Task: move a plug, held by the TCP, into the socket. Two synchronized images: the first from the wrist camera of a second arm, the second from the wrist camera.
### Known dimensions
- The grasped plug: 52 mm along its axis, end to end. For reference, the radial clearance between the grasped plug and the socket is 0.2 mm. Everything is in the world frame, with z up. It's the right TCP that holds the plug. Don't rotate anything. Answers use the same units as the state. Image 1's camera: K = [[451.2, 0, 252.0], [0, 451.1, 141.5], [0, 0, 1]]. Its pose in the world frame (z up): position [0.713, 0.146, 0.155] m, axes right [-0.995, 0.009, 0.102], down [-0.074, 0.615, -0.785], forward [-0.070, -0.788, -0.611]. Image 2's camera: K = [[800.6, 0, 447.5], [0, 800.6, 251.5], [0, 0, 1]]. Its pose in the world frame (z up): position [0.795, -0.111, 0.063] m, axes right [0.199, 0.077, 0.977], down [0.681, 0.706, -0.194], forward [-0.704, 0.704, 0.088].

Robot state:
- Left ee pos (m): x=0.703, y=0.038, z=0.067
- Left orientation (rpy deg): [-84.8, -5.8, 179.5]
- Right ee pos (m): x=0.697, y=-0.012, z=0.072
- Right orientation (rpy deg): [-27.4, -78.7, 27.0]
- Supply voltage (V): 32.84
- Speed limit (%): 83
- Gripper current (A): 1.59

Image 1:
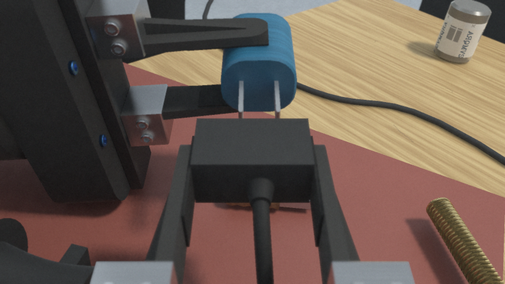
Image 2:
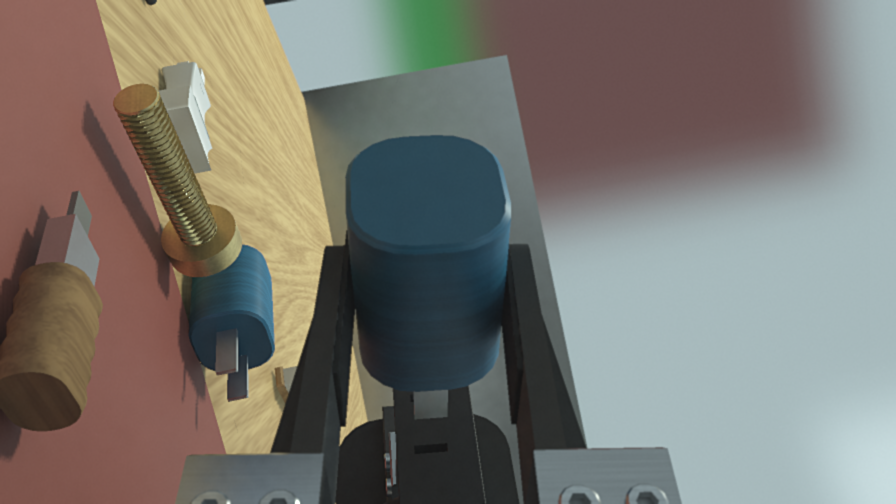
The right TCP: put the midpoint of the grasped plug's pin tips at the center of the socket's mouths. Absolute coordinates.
x=0.697, y=-0.001, z=0.071
